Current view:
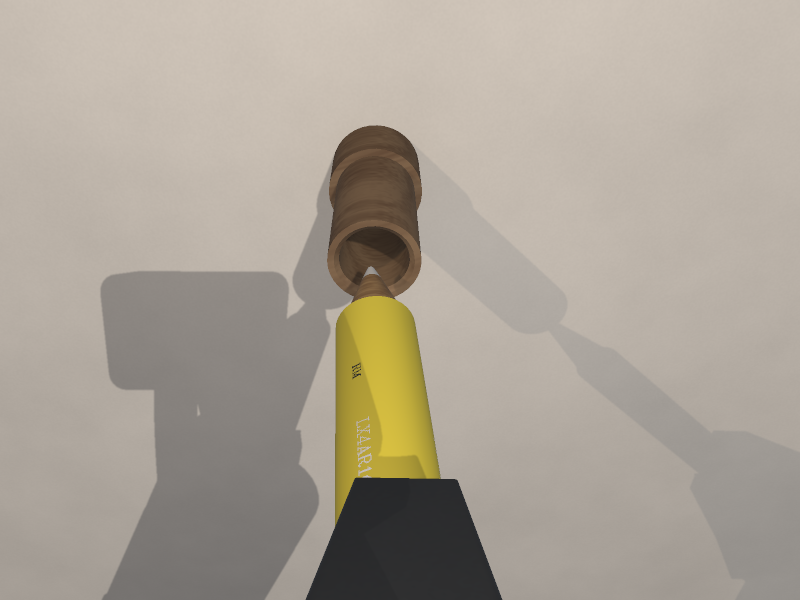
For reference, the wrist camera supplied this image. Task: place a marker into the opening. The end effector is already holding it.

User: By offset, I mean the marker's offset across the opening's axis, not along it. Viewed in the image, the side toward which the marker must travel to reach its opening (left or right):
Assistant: Right
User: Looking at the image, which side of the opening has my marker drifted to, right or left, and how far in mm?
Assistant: Left, 1 mm
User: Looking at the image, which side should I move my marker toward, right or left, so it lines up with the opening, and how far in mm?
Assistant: Right, 1 mm
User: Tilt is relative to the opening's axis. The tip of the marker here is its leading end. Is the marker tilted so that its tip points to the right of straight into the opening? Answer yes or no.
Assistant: no
